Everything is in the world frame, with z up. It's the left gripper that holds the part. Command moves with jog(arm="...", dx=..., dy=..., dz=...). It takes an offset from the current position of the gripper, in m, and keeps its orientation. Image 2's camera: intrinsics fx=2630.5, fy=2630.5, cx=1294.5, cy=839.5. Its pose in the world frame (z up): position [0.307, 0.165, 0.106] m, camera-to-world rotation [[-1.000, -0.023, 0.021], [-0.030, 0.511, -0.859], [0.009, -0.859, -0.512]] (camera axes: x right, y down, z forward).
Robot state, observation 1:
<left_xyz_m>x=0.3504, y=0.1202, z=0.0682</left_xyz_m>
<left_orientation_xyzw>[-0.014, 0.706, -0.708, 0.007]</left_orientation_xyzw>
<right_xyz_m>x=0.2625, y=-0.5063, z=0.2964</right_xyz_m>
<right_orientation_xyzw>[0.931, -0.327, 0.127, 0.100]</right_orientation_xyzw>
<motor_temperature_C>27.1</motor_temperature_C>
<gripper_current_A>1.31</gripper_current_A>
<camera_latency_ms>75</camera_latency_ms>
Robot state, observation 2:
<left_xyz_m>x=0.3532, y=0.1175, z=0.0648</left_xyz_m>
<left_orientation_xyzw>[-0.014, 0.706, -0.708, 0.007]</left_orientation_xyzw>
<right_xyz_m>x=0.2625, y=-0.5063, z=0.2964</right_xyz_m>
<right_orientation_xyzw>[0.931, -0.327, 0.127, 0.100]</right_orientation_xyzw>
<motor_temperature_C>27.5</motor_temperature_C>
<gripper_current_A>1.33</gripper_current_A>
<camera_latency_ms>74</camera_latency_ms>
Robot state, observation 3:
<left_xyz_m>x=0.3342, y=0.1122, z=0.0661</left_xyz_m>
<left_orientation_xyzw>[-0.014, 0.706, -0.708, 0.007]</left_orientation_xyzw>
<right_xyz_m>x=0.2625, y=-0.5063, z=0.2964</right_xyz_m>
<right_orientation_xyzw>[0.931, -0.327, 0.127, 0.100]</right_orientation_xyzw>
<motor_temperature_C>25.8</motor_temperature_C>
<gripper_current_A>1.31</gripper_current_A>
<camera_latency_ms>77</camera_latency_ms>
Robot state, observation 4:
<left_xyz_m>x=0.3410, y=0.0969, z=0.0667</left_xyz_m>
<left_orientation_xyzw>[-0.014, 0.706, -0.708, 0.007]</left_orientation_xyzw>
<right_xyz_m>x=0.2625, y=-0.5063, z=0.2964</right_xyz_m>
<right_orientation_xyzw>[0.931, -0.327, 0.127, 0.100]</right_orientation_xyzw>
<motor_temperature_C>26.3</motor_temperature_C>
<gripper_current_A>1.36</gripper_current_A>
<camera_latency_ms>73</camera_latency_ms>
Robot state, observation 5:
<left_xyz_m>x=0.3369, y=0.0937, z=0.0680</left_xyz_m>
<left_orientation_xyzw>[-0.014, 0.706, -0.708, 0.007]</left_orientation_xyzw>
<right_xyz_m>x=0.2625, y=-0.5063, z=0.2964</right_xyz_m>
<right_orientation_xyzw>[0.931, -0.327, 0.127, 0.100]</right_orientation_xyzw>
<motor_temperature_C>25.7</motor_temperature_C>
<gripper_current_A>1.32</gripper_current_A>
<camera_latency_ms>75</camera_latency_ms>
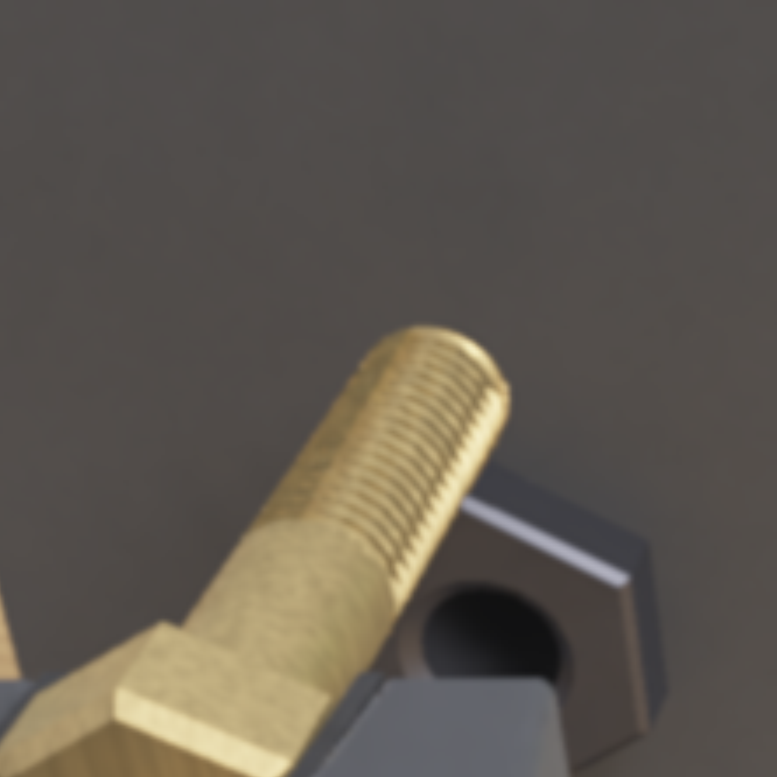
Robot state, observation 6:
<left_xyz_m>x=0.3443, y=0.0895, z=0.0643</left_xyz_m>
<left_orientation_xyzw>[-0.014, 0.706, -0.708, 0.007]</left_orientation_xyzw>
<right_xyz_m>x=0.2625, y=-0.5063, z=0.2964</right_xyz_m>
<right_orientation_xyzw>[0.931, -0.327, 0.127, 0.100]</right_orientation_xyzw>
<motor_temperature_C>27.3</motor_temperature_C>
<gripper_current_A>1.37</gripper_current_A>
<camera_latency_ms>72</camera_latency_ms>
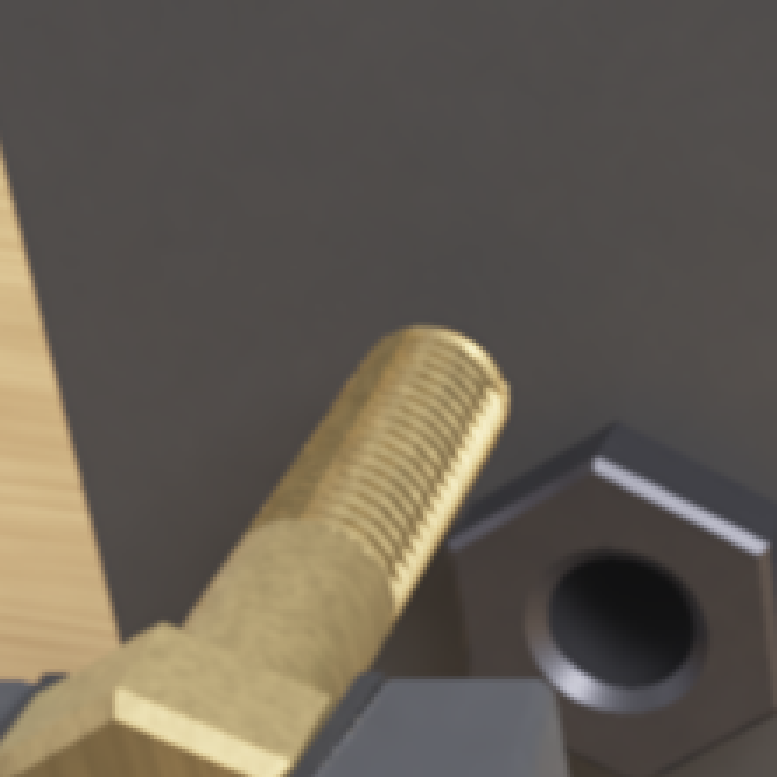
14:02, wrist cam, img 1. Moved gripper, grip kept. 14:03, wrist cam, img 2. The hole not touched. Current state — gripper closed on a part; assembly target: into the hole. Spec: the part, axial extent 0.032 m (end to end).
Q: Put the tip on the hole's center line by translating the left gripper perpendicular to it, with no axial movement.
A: jog(arm="left", dx=-0.0059, dy=-0.0002, dz=-0.0111)
